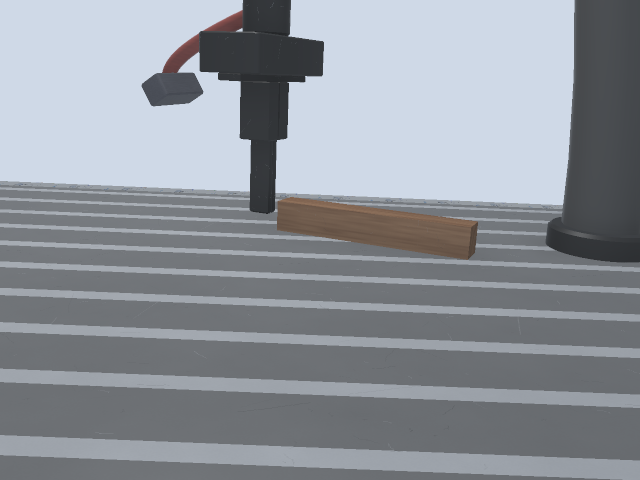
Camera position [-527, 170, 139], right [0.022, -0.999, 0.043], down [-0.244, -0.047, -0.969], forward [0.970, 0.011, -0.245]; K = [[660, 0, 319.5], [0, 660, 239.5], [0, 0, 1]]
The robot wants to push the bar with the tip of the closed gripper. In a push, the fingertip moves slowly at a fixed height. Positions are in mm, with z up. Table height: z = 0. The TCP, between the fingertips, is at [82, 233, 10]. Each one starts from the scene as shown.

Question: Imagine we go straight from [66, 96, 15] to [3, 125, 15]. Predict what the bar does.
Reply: It slides, and turns clockwise by about 25° (seen from above).

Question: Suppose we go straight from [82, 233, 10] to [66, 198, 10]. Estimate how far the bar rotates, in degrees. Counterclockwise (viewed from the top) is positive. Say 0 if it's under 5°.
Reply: 0

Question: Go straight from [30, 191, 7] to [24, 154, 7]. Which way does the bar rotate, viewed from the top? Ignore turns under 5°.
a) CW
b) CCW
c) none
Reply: c

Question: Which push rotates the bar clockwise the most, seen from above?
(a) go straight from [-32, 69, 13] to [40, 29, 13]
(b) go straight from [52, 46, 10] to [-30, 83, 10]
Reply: (b)

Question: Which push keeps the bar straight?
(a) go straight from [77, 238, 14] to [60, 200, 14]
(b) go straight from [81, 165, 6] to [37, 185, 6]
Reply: (a)

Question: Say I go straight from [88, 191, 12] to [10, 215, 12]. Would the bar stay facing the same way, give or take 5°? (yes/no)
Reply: no
